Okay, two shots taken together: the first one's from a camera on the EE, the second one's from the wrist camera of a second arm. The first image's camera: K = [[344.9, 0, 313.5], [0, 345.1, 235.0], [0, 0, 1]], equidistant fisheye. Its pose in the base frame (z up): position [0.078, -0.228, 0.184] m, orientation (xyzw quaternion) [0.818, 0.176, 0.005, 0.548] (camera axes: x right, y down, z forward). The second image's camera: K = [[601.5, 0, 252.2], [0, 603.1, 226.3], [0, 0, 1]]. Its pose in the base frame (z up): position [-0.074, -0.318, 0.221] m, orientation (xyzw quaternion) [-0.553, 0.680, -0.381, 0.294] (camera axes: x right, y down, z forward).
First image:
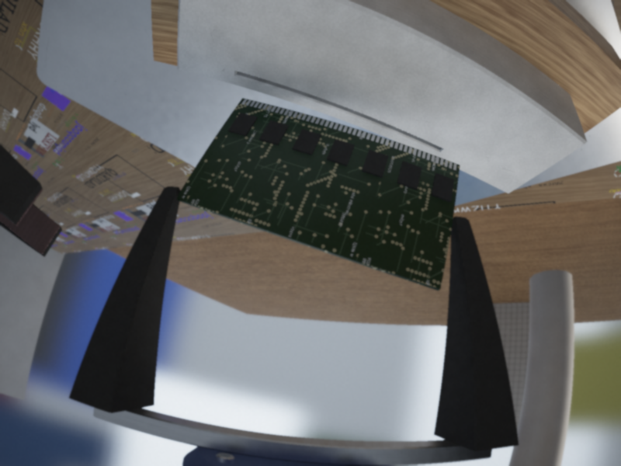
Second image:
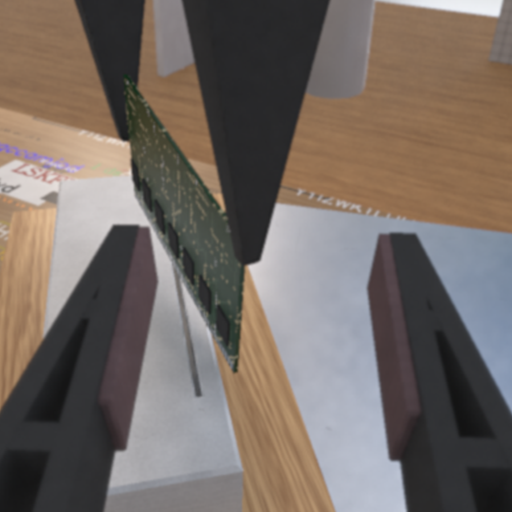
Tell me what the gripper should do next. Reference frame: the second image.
Swing the held PCB's back end 9 degrees away from the camera, pivoting on its leading end. Turn it 15 degrees clockwise, as seen from its back end. Move the held PCB 3 mm toward the camera. Then guide it straight in.
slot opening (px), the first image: x=345, y=109
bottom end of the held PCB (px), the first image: x=349, y=127
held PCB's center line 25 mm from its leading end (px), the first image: x=330, y=171
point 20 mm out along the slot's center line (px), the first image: x=338, y=144
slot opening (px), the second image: x=180, y=296
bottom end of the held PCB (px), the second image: x=178, y=271
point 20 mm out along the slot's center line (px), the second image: x=178, y=252
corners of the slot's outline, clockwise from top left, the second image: x=165, y=229, x=170, y=229, x=201, y=389, x=194, y=390
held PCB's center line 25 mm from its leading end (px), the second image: x=177, y=221
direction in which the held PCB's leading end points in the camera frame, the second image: [-0.06, 0.75, 0.66]
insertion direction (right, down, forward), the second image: [-0.02, 0.84, 0.54]
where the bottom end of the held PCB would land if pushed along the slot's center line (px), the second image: x=180, y=291
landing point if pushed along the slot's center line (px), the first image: x=351, y=112
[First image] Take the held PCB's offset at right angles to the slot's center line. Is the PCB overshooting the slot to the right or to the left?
right
